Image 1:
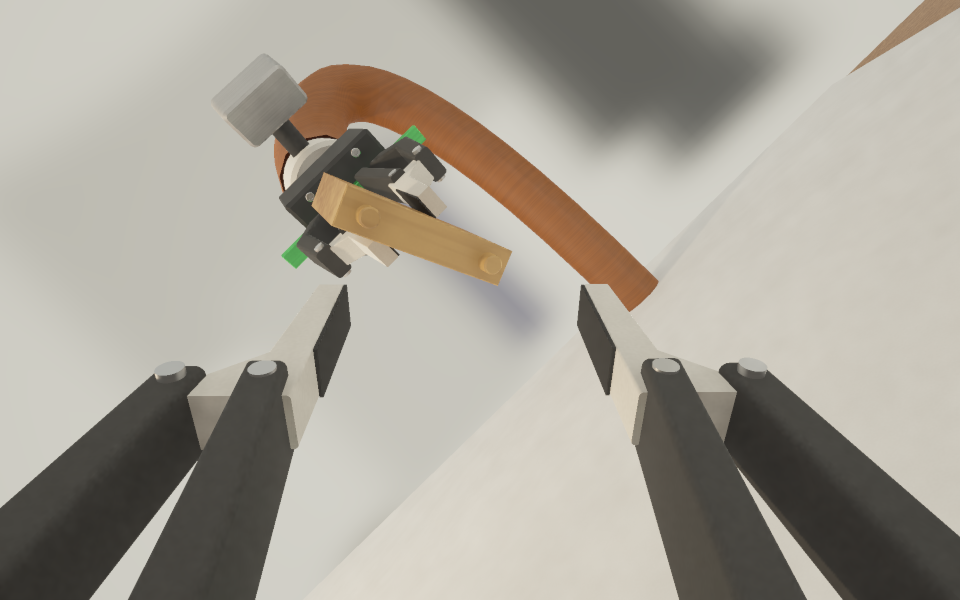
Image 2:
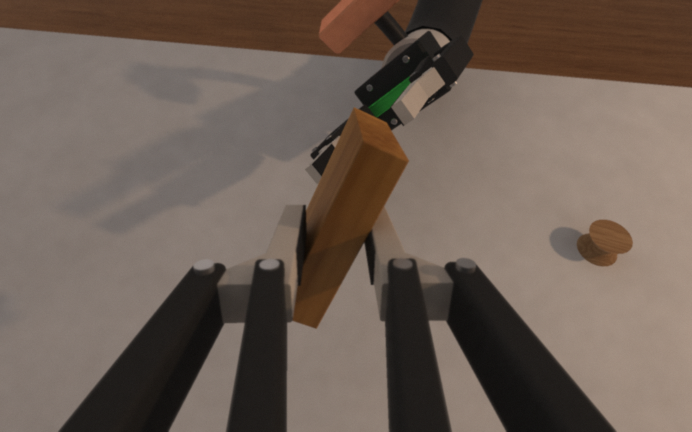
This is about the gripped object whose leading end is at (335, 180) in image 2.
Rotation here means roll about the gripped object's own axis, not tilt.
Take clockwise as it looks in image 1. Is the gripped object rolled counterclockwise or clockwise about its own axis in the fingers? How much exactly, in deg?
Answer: Counterclockwise, 24°
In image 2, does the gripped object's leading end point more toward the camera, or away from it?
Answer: Away
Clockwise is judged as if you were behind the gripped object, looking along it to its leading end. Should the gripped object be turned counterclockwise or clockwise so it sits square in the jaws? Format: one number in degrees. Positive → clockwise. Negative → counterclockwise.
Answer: -24
